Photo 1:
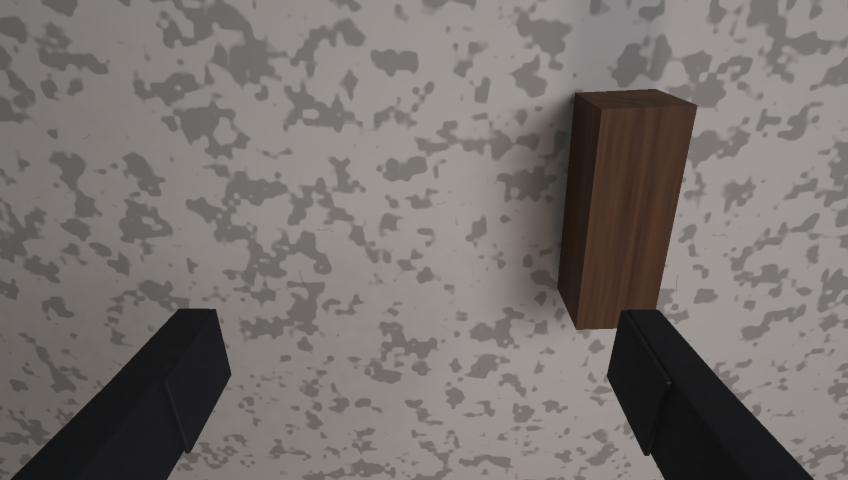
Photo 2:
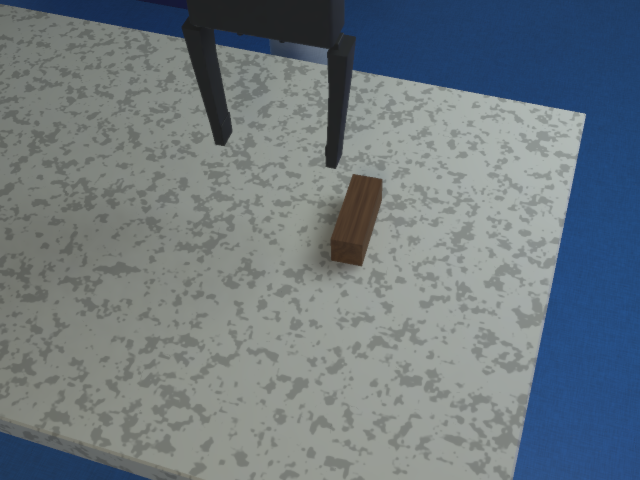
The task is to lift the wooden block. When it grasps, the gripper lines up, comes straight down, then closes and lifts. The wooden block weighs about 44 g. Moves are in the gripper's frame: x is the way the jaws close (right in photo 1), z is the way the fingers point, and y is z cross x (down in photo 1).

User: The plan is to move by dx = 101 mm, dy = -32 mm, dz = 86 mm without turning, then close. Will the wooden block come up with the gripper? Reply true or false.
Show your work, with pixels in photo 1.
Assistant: Open fingertips: (566, 125) and (820, 125)
Their height above the table: 2 mm
Way in: clear.
The fingers overlap it by 28 mm from their tips.
Width at the pads: 34 mm
Once gripped, the pads press on it about 10° from head-on.
Weight: about 44 g
Center of mass: (614, 213), 30 mm horizontally from the middle of where it's gripped
The pads can hold that.
Answer: true
